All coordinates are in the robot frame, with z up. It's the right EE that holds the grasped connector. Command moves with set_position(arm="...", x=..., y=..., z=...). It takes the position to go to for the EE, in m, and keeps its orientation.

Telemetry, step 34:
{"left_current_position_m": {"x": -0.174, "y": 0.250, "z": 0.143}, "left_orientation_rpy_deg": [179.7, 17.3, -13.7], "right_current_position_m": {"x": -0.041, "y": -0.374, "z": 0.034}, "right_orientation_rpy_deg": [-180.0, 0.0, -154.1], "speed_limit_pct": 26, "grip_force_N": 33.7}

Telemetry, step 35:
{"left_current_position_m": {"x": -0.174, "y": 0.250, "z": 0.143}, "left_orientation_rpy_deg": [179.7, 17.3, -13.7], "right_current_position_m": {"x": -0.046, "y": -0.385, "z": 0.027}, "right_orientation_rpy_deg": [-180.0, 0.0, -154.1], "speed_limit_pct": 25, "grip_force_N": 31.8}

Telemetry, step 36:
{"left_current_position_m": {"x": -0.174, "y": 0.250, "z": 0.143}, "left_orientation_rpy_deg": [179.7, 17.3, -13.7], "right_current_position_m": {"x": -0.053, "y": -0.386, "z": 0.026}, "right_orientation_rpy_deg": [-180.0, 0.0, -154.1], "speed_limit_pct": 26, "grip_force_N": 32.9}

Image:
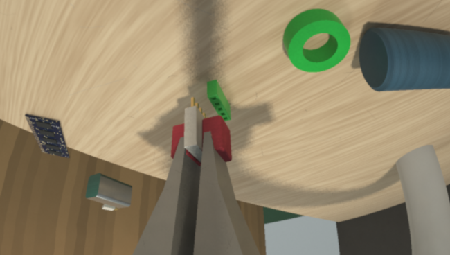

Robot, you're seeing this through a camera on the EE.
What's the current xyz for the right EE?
{"x": -0.053, "y": -0.386, "z": 0.026}
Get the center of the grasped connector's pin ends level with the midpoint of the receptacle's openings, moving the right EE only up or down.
set_position(arm="right", x=-0.053, y=-0.386, z=0.024)
